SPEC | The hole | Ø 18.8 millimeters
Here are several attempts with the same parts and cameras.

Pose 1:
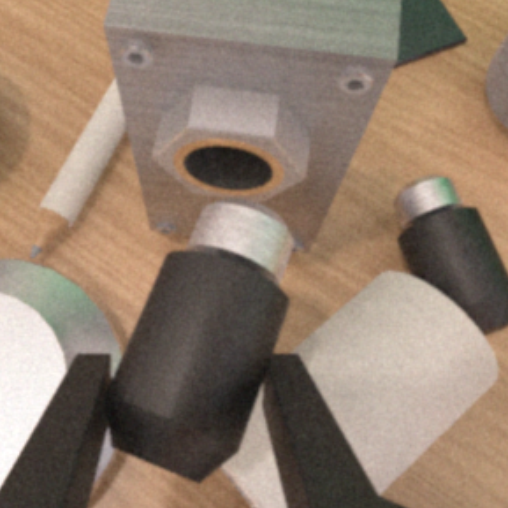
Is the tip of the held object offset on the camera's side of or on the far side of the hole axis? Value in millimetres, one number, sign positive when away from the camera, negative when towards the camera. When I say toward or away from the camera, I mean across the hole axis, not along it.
-6.2
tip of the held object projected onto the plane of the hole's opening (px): (260, 158)
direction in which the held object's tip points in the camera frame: [0.37, -0.88, 0.31]
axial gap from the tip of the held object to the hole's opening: 12.5 mm

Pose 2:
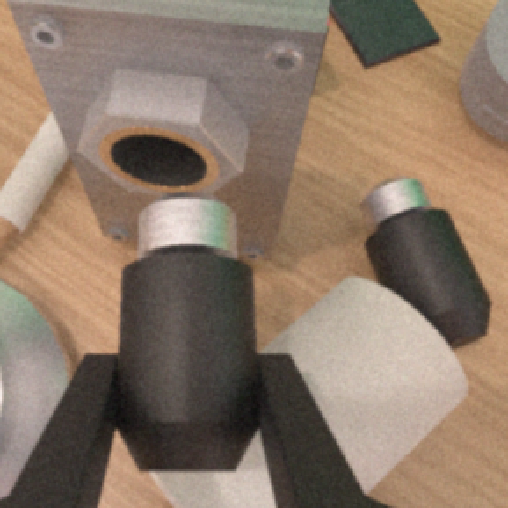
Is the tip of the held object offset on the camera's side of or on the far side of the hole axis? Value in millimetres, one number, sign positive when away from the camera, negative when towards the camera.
3.0
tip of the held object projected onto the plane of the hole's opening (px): (193, 177)
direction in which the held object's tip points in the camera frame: [0.00, -0.94, 0.34]
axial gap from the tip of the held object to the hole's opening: 6.3 mm

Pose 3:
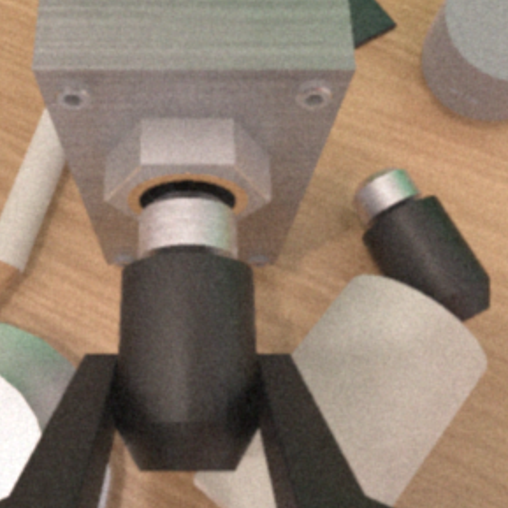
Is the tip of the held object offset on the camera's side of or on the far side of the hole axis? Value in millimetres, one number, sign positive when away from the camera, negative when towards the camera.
0.0
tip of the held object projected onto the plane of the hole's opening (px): (187, 201)
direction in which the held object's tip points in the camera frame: [0.00, -0.94, 0.34]
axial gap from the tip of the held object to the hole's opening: 0.9 mm

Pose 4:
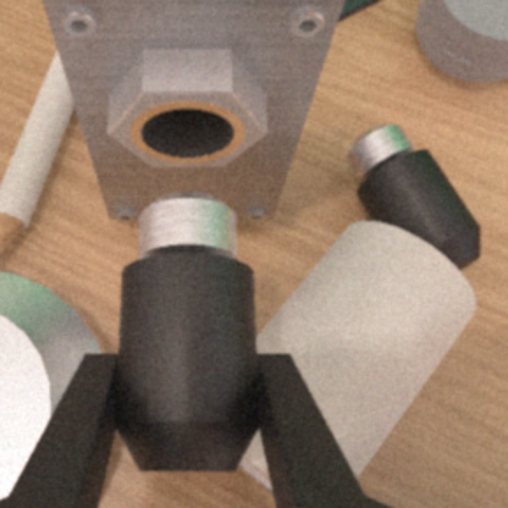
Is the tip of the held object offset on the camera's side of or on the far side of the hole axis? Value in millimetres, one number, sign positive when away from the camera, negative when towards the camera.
-0.2
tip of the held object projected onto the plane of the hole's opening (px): (188, 134)
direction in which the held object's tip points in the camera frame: [0.00, -0.94, 0.34]
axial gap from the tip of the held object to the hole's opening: 15.8 mm

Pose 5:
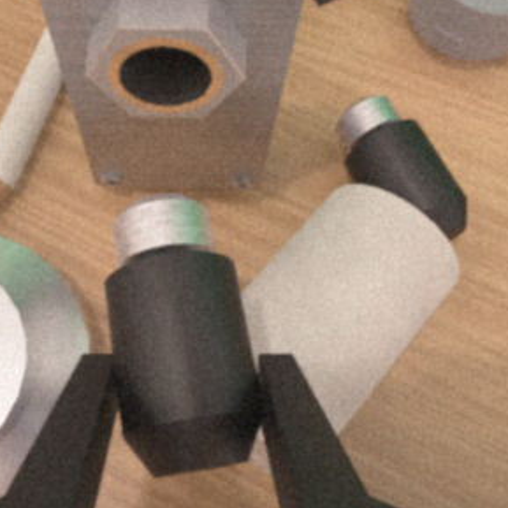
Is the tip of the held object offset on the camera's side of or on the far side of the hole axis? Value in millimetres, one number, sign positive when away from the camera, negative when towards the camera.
5.3
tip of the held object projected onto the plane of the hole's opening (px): (164, 94)
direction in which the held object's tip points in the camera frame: [-0.16, -0.92, 0.36]
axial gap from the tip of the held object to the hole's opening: 26.4 mm
